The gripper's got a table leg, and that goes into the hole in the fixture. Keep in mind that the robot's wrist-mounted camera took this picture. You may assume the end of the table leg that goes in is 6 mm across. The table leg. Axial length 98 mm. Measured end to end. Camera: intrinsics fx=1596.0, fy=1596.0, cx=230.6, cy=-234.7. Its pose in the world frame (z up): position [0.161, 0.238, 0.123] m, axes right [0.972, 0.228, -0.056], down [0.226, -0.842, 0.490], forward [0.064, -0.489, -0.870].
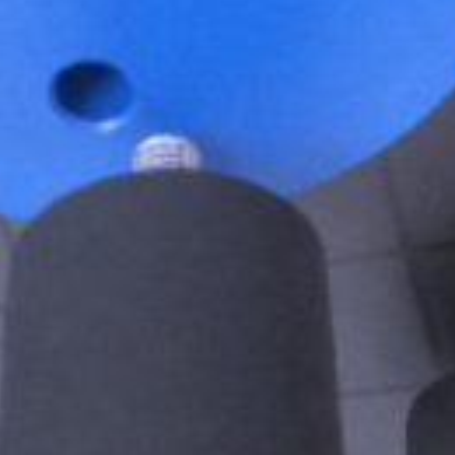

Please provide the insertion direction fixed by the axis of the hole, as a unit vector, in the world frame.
[0.00, 0.00, -1.00]
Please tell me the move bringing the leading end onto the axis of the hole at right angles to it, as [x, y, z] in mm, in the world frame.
[-7.4, 2.7, 0.0]
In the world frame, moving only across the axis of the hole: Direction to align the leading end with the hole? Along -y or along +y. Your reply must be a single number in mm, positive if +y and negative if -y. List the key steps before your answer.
Move right ≈ -7.1 mm, along [1.00, 0.08, 0.00]
Move farther from the camera ≈ -3.2 mm, along [0.08, -1.00, 0.00]
y: -7.1 × 0.08 + -3.2 × -1.0 = 2.6 mm
Answer: +2.6
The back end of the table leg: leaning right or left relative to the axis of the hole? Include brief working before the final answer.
Leading end at [166, 156]
20 mm back along its center line: [169, 356]
If it were straight, that would be at [142, 340]
The difference has a component of 29.1 px right
At about 13.02 px/mm, that's 29.1 / 13.02 = 2.2 mm
Its back end leans asin(2.2 / 20) = 6° that way, so its leading end points left
Answer: Right
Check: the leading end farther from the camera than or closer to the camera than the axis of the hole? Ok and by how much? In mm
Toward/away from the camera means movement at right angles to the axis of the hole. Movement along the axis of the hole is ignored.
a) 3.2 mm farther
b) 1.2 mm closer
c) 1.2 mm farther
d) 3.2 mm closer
a
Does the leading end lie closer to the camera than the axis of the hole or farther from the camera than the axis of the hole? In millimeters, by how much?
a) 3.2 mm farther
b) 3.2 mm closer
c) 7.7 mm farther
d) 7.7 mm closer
a
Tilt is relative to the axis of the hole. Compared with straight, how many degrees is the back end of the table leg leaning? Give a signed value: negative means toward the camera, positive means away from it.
+4°
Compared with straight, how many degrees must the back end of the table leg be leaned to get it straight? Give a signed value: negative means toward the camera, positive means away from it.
-4°
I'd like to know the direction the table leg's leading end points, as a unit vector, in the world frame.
[-0.12, 0.07, -0.99]
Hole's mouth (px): [93, 96]
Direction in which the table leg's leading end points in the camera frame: [-0.04, -0.57, 0.82]
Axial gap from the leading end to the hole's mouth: 2.6 mm
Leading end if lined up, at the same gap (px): [89, 116]
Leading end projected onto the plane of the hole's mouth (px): [169, 136]
